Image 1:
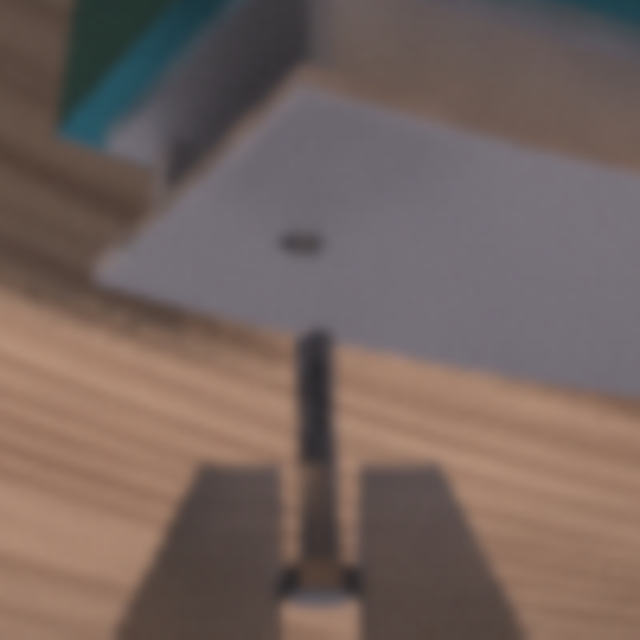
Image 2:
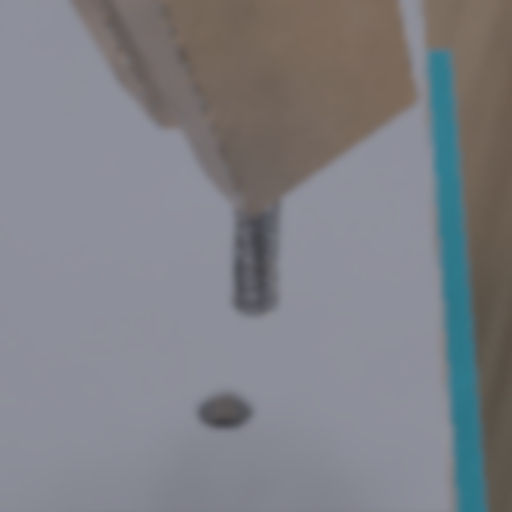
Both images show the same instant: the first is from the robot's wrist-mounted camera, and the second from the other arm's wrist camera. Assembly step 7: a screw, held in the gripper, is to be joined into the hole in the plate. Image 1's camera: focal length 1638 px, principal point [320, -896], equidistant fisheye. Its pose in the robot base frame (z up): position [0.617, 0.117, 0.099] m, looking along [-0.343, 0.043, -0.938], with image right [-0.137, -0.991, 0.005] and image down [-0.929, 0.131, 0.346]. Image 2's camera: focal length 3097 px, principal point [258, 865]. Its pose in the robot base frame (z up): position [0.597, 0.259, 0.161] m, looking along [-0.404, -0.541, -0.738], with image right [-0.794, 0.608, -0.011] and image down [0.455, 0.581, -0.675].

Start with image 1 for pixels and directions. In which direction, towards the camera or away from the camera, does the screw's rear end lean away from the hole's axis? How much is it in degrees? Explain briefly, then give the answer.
Tip at [314, 336]
20 mm back along its center line: [320, 581]
If it were straight, that would be at [315, 577]
The difference has a component of 3.7 px away from the camera
At about 4.18 px/mm, that's 3.7 / 4.18 = 0.9 mm
Its rear end leans asin(0.9 / 20) = 3° that way, so its tip points towards the camera
Answer: away, 3°
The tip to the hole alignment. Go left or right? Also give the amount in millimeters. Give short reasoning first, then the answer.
Tip at [314, 336], hole at [301, 245]
Gap along the axis ≈ 6.6 mm
Pushed straight in, it lands at [314, 263]
Its miss has a component of 12.6 px right
Scale that way ≈ 13.59 px/mm
Offset = 12.6 / 13.59 = 0.9 mm
Answer: left, 0.9 mm
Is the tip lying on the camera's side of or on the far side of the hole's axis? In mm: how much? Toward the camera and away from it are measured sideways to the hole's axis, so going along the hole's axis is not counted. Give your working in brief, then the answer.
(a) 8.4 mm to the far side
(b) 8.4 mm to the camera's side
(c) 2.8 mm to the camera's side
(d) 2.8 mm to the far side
Image 1: tip at [314, 336], hole at [301, 245]
Image 2: tip at [254, 304], hole at [224, 409]
Let g be the gap along the axis, d the offset away from image 1's camera, and s the offset to the right in image 1
s ≈ 0.9 mm
In image 1 it looks 7.1 mm out along the axis: 0.87 g + 0.5 d = 7.1
In image 2 it looks 2.0 mm across the axis (right is positive): 0.88 d - 0.47 s = 2.0
Solving: g = 6.6 mm, d = 2.8 mm
Answer: d
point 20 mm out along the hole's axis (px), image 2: [218, 143]
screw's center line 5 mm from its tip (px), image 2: [256, 237]
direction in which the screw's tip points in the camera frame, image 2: [-0.02, 0.70, 0.71]
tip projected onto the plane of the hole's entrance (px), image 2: [256, 387]
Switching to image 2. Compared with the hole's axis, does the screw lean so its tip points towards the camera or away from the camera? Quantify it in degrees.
towards, 2°
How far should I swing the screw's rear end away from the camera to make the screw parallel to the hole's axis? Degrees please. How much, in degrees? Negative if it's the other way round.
-2
